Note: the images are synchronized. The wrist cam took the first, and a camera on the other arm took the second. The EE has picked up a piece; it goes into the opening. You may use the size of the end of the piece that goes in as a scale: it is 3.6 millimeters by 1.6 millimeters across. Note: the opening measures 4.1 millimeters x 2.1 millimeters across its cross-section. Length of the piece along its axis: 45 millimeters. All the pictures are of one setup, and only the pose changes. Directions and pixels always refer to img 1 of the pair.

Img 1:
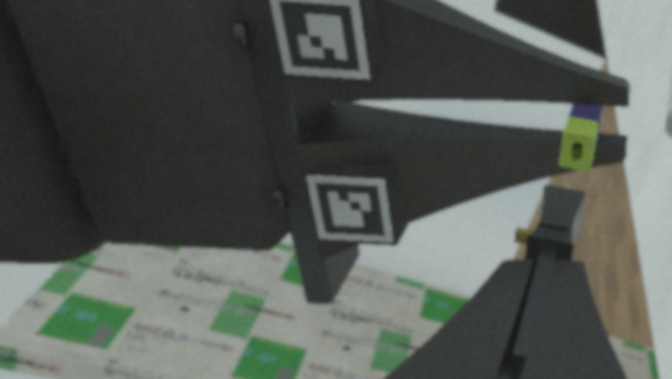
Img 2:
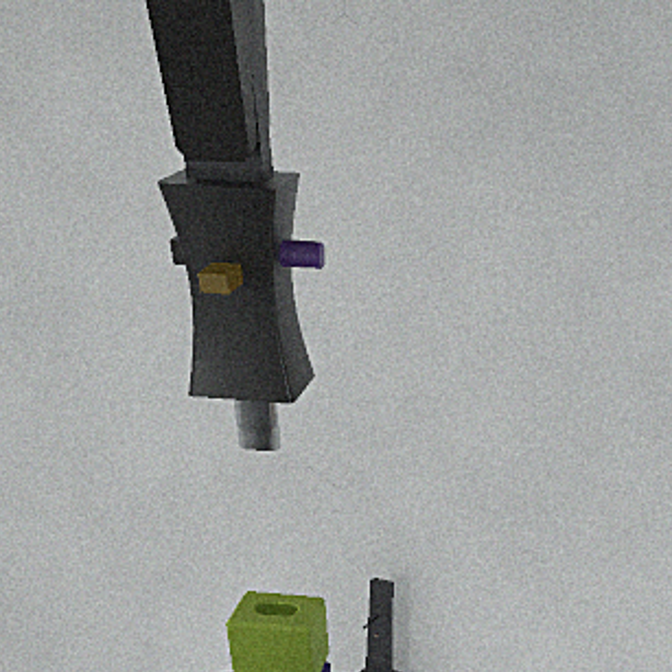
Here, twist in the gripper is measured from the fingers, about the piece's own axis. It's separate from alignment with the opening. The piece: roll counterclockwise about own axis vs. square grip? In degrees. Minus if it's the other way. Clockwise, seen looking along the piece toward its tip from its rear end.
-10

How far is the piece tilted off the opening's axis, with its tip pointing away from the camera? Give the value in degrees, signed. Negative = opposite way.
0

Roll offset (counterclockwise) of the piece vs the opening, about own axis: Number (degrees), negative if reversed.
0

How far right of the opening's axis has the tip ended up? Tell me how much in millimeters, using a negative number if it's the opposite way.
0.2

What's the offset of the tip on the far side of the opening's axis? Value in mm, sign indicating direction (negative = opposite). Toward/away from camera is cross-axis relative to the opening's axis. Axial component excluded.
0.2

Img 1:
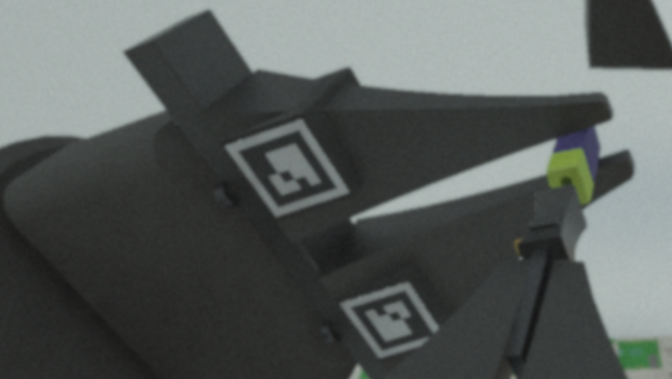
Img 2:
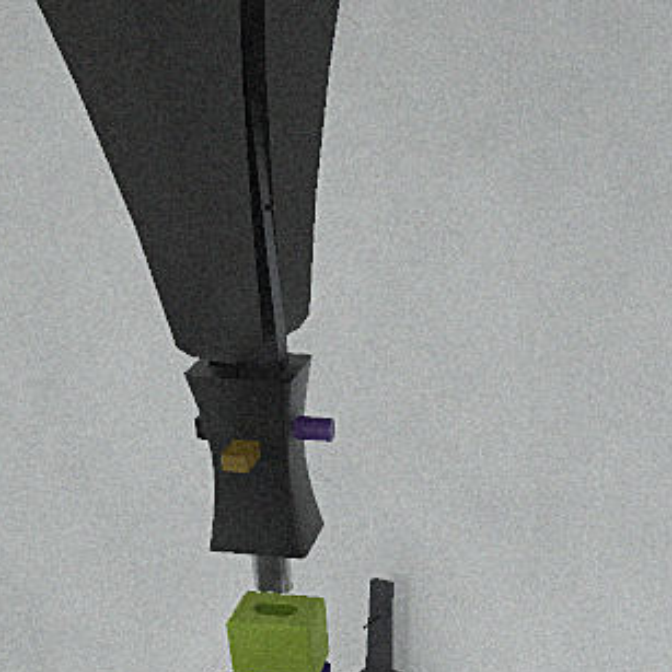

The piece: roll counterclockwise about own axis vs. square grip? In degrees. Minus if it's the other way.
13

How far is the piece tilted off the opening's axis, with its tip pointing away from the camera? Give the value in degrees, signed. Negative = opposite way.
0

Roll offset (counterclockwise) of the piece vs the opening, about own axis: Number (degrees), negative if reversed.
0

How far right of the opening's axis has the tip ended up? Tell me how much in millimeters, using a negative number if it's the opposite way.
0.0

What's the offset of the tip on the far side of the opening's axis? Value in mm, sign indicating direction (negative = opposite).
0.1

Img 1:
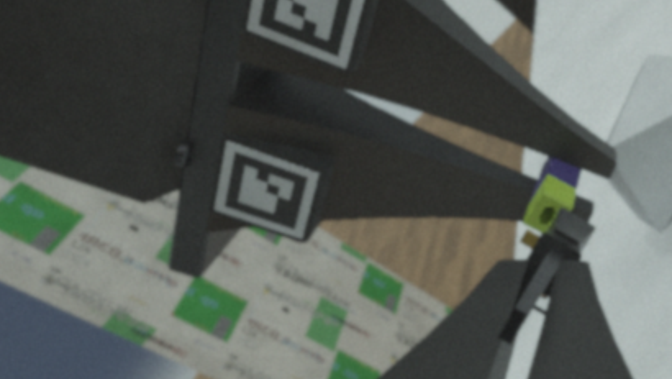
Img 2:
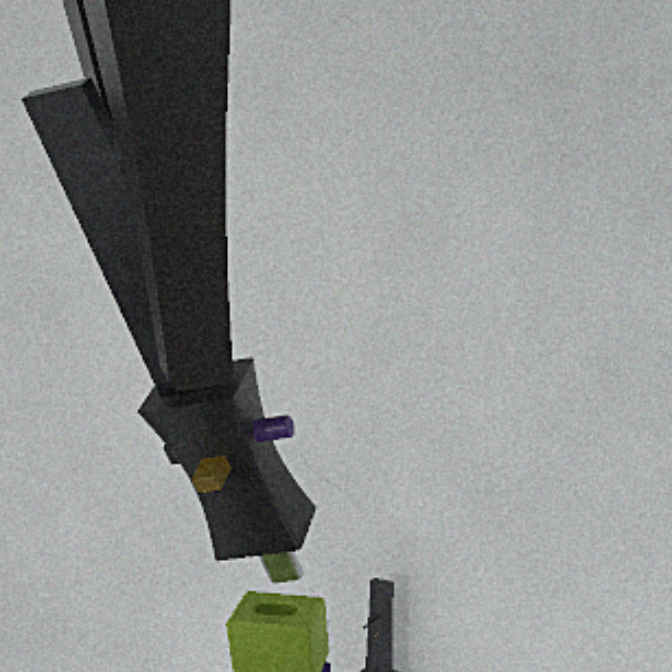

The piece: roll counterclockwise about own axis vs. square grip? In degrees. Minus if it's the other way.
-31

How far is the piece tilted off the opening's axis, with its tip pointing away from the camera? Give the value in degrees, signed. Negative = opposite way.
15

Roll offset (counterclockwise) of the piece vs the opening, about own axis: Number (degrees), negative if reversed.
1

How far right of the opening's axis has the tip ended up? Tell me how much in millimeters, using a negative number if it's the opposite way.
4.7

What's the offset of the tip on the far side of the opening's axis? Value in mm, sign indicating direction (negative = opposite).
1.0
